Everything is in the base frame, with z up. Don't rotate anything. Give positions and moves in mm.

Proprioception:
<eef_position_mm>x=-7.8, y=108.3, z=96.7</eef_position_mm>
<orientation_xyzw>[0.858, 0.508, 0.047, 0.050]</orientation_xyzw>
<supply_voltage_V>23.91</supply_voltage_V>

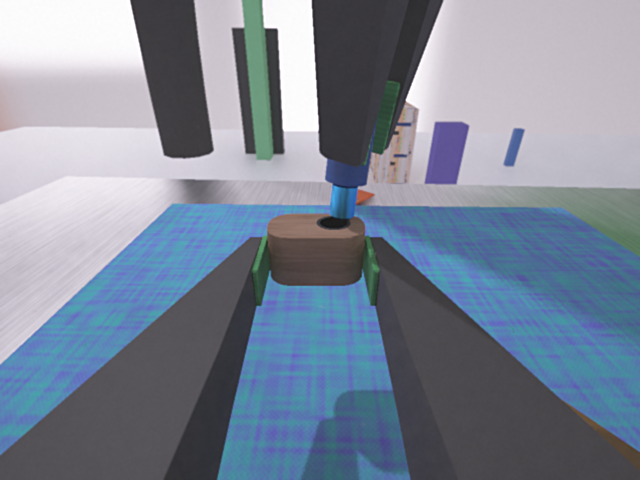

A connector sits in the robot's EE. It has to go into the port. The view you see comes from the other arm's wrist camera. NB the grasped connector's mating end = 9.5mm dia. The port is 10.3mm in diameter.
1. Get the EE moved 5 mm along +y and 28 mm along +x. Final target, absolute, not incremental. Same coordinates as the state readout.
x=20.2, y=113.3, z=96.7
